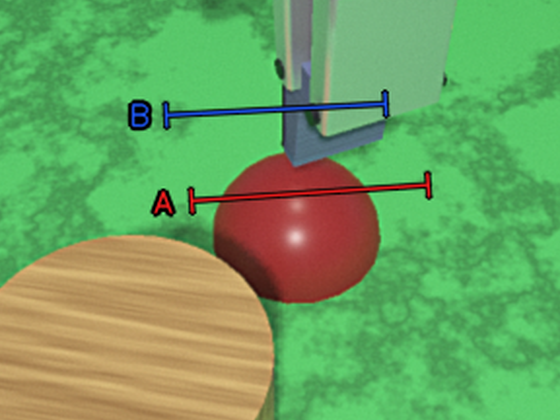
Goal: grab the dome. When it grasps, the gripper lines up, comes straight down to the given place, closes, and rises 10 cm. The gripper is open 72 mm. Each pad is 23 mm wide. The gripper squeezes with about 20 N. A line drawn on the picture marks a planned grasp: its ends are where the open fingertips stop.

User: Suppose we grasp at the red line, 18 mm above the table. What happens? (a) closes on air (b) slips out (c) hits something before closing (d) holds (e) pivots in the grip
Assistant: b
